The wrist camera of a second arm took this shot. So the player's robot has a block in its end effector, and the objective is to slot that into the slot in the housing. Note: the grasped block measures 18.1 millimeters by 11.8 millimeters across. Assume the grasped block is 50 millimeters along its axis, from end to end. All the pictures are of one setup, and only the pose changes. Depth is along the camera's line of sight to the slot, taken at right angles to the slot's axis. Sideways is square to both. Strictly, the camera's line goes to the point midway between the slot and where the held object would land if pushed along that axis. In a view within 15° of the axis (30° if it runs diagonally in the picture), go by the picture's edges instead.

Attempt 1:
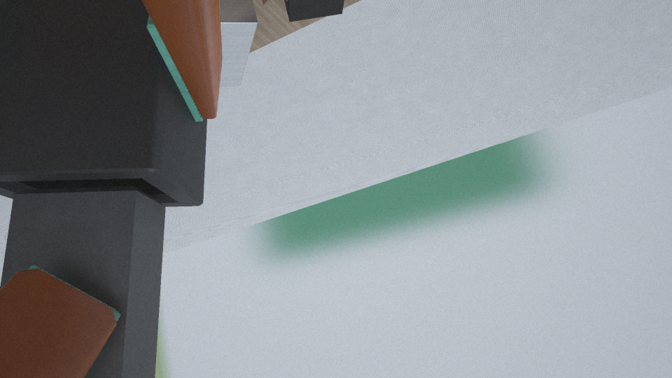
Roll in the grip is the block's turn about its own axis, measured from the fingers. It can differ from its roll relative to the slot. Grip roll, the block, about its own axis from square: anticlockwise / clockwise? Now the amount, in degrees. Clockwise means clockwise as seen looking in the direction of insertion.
anticlockwise, 20 degrees
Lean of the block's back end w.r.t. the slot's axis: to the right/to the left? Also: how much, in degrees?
0 degrees
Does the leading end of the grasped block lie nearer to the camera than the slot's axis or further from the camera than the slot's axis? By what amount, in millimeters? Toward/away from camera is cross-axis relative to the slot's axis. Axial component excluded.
nearer, 0.4 mm
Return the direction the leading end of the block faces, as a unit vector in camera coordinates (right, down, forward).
[-0.03, -0.97, 0.25]

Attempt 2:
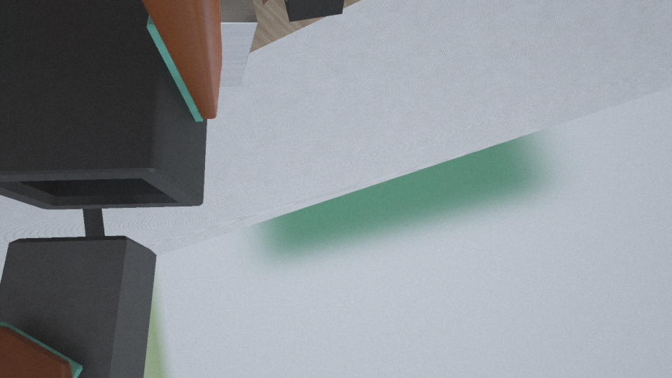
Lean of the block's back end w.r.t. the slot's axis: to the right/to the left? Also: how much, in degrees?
left, 2 degrees
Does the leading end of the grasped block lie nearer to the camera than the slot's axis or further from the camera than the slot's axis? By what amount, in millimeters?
further, 4.5 mm
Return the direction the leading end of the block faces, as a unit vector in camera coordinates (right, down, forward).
[-0.02, -0.94, 0.33]

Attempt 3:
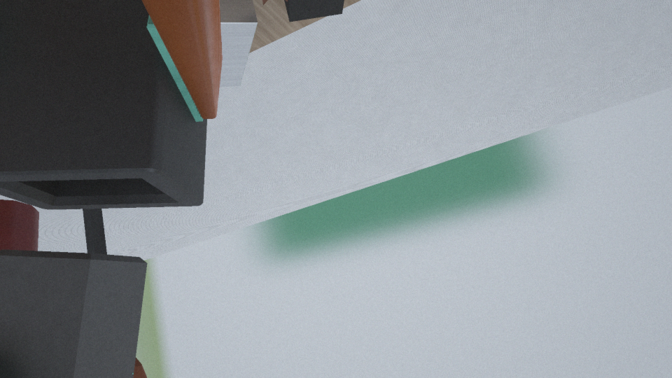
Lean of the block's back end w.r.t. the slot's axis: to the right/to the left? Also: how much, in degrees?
left, 2 degrees
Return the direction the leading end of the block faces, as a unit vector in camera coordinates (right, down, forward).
[0.05, -0.98, 0.19]

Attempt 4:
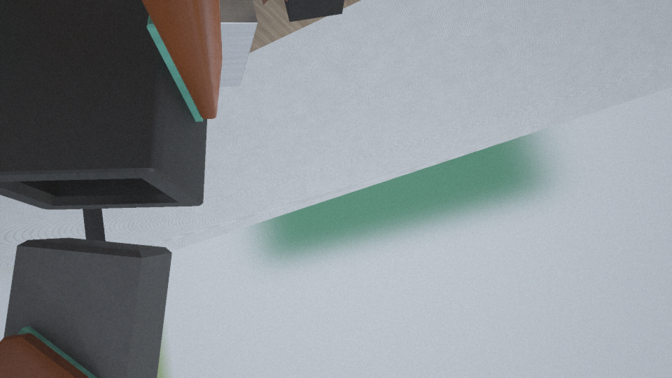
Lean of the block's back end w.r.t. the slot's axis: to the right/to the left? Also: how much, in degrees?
left, 1 degree
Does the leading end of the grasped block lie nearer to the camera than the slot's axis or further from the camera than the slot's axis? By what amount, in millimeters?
nearer, 1.3 mm
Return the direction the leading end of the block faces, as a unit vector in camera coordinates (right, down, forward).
[0.10, -0.99, 0.07]

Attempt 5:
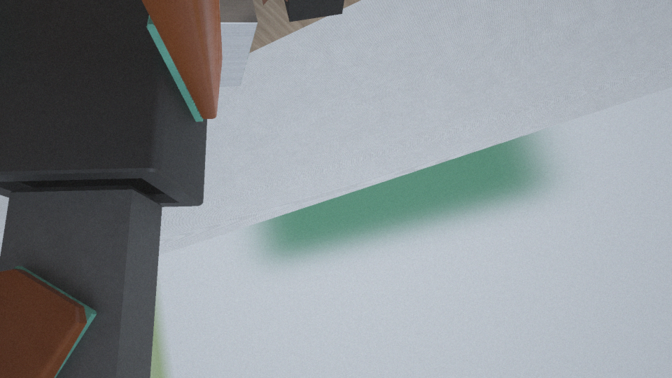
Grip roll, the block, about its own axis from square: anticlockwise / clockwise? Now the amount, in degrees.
0 degrees
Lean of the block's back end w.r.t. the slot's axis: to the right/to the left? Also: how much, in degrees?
0 degrees
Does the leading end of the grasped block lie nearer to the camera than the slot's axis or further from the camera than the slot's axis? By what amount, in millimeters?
0.0 mm
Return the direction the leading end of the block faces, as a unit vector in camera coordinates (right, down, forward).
[-0.02, -0.97, 0.25]

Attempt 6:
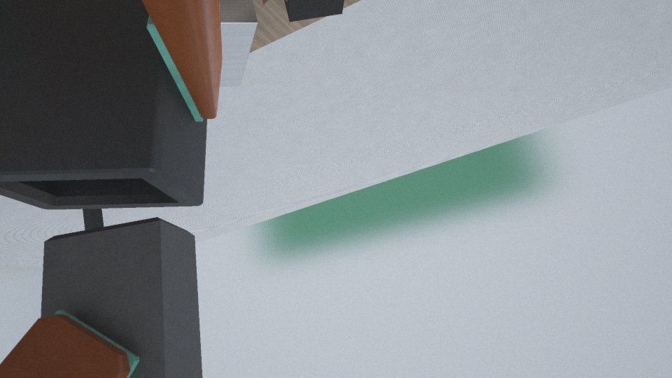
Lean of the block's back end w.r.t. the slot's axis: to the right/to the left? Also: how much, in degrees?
right, 5 degrees
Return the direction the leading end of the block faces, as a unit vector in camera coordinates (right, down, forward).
[-0.15, -0.94, 0.30]

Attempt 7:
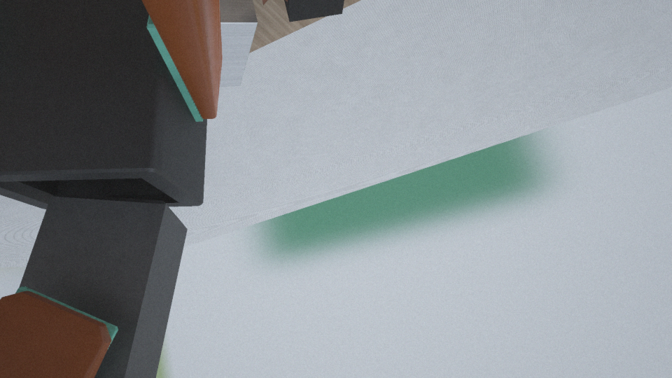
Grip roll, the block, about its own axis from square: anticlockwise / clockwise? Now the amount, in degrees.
anticlockwise, 10 degrees
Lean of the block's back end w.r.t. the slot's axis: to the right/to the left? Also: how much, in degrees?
left, 9 degrees
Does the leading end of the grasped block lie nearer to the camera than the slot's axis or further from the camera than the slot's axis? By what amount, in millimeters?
further, 2.0 mm
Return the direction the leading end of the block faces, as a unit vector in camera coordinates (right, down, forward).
[0.07, -0.91, 0.41]

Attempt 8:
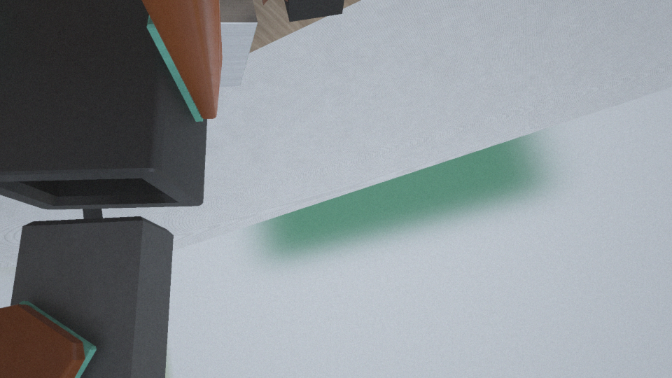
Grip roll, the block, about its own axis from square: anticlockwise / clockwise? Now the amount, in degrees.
clockwise, 6 degrees
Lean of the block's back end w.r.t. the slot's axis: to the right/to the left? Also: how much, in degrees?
0 degrees
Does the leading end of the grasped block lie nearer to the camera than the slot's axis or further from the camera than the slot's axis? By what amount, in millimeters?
further, 0.1 mm
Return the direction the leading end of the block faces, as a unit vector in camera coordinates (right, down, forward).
[-0.04, -0.96, 0.28]
